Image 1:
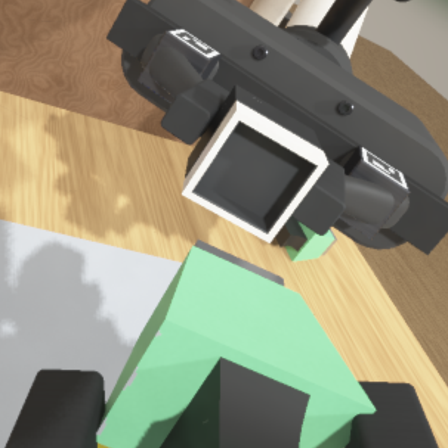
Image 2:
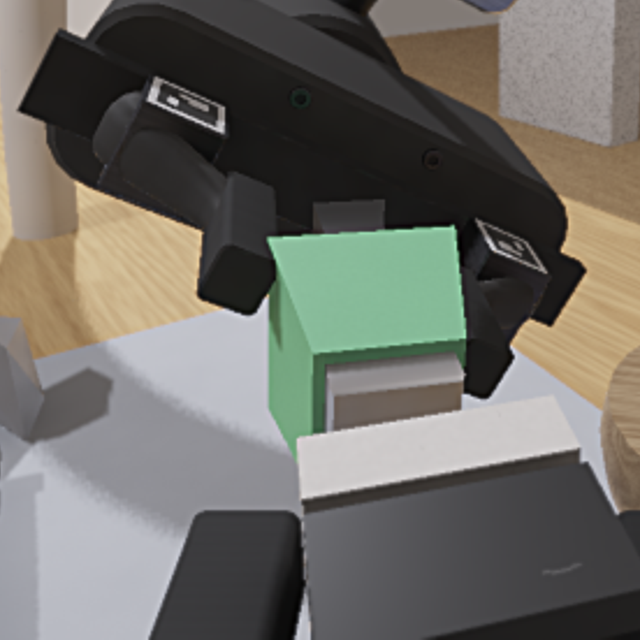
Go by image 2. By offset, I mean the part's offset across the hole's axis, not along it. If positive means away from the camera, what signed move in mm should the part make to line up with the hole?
-14 mm
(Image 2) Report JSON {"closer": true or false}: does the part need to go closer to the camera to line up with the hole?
{"closer": true}
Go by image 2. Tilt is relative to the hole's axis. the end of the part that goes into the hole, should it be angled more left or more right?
left
